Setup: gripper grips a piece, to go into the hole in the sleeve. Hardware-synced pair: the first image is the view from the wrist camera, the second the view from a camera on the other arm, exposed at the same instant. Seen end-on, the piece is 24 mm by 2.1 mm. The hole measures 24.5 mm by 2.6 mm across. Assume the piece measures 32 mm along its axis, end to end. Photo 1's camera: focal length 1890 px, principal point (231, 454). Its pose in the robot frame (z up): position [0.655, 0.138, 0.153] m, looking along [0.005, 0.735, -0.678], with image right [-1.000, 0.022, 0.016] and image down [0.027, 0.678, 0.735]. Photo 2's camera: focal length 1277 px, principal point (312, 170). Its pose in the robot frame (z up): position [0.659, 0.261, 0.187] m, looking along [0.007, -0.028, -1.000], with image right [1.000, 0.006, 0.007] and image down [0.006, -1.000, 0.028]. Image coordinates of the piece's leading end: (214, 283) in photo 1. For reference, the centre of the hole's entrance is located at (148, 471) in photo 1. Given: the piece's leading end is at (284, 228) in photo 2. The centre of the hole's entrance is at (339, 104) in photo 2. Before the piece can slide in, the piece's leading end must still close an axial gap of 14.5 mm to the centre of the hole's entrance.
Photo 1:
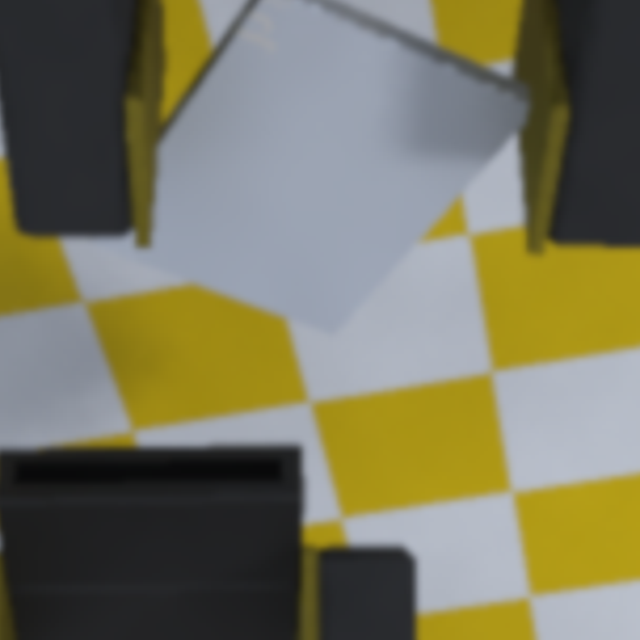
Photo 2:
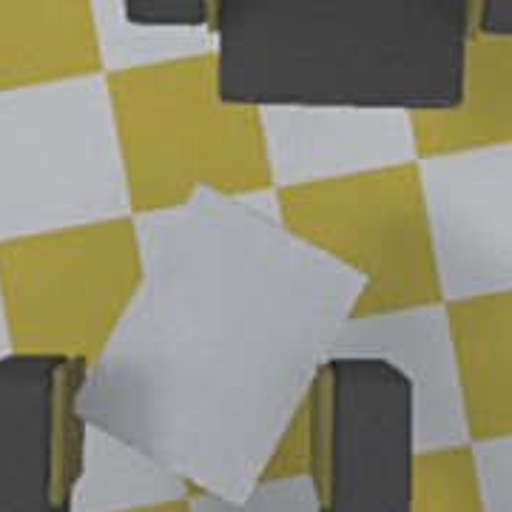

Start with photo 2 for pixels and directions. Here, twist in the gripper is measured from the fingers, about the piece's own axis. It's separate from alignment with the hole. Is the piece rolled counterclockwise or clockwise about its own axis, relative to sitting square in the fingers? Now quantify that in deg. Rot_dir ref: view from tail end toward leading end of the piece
0°

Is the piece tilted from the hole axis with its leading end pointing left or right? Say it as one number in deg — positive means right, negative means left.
28

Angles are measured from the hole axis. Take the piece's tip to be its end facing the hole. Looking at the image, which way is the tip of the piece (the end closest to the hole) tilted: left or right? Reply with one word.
right

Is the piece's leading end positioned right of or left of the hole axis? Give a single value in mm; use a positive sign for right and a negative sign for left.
-6

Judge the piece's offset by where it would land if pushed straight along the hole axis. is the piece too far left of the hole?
yes

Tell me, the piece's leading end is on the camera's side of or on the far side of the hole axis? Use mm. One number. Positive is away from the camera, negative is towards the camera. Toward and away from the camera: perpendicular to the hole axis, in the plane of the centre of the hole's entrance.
10

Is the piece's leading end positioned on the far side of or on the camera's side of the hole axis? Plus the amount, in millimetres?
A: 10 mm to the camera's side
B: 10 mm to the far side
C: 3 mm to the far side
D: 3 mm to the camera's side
B

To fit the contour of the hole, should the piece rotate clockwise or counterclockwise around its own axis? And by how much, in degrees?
Counterclockwise, 3°

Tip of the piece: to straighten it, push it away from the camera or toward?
Toward

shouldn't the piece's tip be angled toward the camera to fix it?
yes
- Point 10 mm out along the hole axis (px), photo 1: (144, 402)
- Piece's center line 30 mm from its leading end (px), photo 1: (394, 56)
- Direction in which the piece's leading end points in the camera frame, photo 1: [-0.47, 0.51, 0.72]
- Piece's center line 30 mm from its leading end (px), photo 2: (163, 444)
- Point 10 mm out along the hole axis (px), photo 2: (337, 189)
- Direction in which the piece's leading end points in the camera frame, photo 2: [0.49, -0.87, 0.10]
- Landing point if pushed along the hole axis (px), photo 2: (287, 112)
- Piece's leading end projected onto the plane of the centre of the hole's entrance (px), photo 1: (215, 387)
